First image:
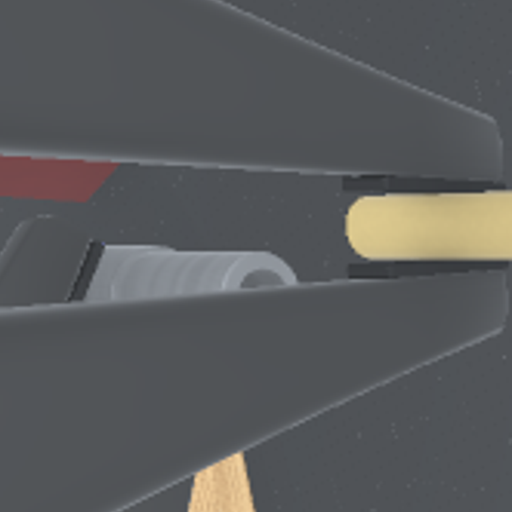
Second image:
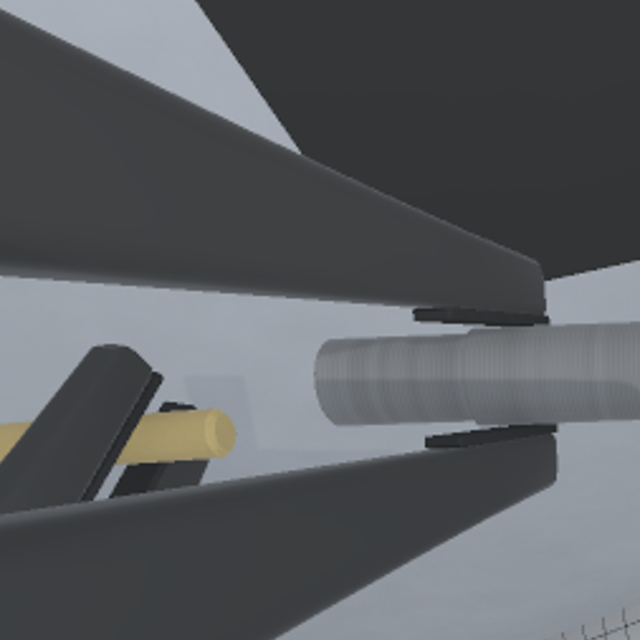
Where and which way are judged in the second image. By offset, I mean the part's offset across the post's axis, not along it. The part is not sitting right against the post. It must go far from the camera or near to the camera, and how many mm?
Far from the camera, by 5.6 mm.
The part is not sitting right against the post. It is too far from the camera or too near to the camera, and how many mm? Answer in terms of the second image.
Too near to the camera, by 5.6 mm.
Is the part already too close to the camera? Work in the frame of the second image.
Yes
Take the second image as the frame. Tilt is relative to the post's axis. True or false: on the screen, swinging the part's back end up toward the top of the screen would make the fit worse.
False
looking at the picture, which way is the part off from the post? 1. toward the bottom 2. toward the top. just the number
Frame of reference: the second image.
2
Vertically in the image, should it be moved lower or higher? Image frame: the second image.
Lower
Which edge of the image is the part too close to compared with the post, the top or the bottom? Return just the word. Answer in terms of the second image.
top
